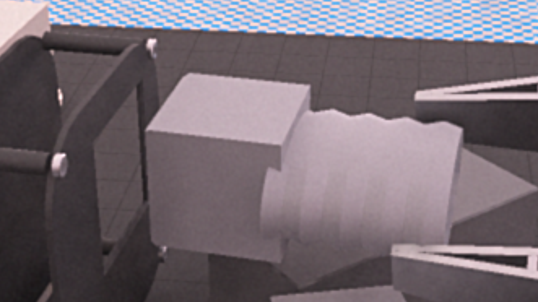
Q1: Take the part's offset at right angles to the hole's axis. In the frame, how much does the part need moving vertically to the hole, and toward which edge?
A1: 5.5 mm, toward the bottom edge

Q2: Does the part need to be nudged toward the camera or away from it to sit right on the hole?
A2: Away from it

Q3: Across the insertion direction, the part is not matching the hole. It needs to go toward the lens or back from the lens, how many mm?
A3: Back from the lens, 5.3 mm.
